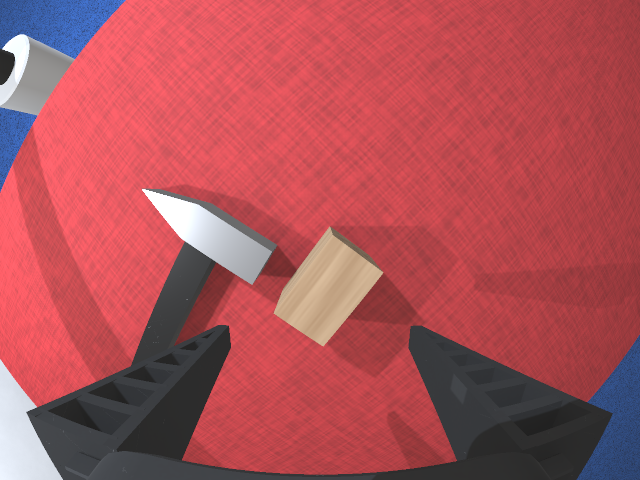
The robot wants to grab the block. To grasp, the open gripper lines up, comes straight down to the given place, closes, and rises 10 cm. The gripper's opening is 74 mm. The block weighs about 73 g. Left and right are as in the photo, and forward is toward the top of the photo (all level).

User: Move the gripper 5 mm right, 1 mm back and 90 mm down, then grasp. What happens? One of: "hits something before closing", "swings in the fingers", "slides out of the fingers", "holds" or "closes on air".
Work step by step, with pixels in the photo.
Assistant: Open fingertips: (272, 281) and (380, 281)
Their height above the table: 28 mm
Way in: clear.
The fingers overlap it by 25 mm from their tips.
Width at the pads: 57 mm
Once gripped, the pads press on it about 15° from head-on.
Weight: about 73 g
Center of mass: (326, 281), 0 mm horizontally from the middle of where it's gripped
The pads can hold that.
Answer: holds

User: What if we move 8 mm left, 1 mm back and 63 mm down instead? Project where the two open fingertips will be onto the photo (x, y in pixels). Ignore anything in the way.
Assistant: (245, 293) and (368, 294)

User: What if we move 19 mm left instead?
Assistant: (188, 333) and (364, 338)
